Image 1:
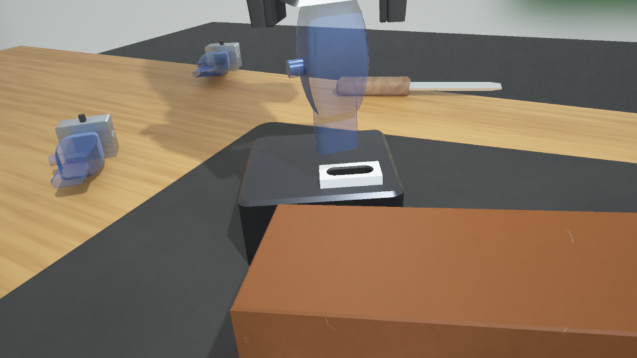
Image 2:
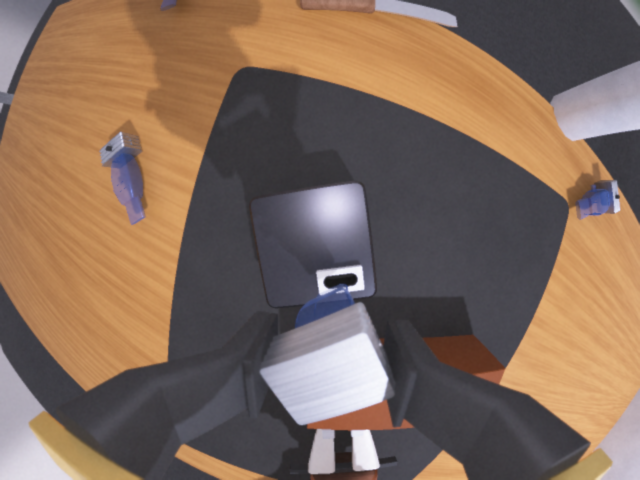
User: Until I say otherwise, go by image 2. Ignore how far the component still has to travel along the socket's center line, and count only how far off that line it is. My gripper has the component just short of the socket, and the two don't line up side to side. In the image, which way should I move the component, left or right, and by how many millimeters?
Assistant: Right, 5 mm

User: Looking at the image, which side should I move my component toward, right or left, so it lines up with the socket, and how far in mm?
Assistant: Right, 5 mm

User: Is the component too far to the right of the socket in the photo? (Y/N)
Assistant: N

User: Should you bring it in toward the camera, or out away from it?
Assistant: In toward the camera

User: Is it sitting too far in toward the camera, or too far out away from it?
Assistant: Too far out away from it

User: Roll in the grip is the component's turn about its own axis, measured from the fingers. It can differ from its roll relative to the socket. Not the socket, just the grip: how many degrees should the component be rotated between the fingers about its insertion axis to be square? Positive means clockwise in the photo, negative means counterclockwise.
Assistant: 29°

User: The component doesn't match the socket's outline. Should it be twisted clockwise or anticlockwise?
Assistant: clockwise

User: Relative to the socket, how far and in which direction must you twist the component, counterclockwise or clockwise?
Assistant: Twist it 18° clockwise.
